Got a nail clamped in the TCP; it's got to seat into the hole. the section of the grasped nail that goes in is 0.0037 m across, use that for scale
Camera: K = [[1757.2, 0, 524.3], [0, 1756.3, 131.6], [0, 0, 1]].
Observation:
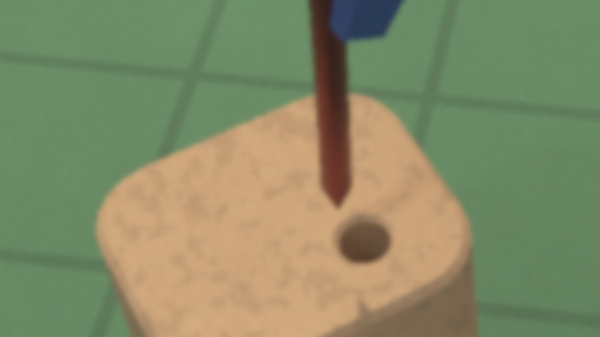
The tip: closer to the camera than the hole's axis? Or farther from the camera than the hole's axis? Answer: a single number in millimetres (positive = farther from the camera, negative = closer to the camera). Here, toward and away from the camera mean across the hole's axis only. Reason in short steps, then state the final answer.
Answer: Tip at (337, 207), hole at (364, 239)
Gap along the axis ≈ 8.4 mm
Pushed straight in, it lands at (345, 250)
Its miss has a component of 7.7 px closer to the camera
Scale that way ≈ 6.59 px/mm
Offset = 7.7 / 6.59 = 1.2 mm
Answer: -1.2

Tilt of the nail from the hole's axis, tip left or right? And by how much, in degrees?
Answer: Left, 3°

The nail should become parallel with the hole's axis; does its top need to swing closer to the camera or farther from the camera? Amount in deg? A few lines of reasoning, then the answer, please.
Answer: If it were straight, the nail would be seen about 39° from end-on
It's seen about 29° from end-on
Its top leans 39 - 29 = 10° closer to the camera, so its tip points farther from the camera
Answer: Farther, 10°

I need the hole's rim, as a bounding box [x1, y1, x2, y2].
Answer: [337, 218, 390, 260]

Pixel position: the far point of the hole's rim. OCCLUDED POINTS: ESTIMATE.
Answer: (360, 218)

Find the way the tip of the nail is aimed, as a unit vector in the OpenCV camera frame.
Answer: [-0.07, 0.52, 0.85]

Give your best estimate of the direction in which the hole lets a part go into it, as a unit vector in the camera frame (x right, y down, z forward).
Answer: [0.02, 0.65, 0.76]
